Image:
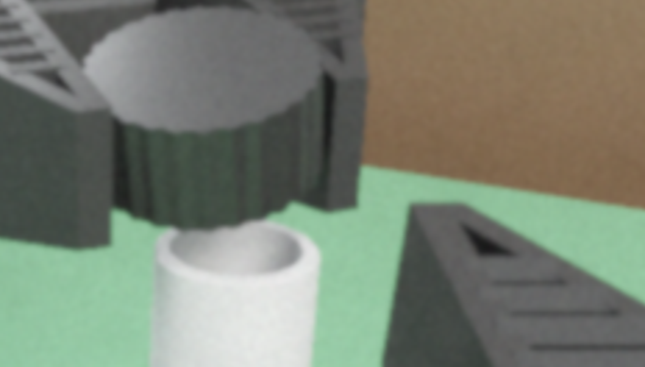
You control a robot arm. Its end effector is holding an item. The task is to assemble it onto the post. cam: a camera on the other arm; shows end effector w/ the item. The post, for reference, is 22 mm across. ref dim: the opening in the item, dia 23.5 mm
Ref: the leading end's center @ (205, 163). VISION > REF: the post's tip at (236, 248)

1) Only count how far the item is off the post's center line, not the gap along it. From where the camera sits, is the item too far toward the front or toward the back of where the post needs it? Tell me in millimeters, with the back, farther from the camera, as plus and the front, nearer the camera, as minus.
-2.3 mm
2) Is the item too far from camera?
No
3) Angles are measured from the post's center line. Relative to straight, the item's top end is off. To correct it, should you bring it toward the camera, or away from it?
away
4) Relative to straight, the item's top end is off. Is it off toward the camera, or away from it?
toward
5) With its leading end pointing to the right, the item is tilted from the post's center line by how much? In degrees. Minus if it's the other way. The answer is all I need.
4
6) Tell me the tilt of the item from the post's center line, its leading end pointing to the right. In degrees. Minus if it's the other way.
4
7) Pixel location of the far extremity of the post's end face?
(237, 217)
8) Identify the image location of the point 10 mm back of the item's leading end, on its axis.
(202, 96)
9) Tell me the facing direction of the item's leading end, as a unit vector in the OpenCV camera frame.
[0.10, 0.76, 0.64]
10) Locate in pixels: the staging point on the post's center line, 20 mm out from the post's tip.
(244, 104)
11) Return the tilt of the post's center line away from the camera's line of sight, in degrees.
66
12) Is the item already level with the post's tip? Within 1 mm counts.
no
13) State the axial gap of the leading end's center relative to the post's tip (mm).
12.7
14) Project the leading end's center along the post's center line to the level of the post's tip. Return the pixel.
(201, 253)
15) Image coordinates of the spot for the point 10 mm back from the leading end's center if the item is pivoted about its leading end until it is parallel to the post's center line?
(209, 87)
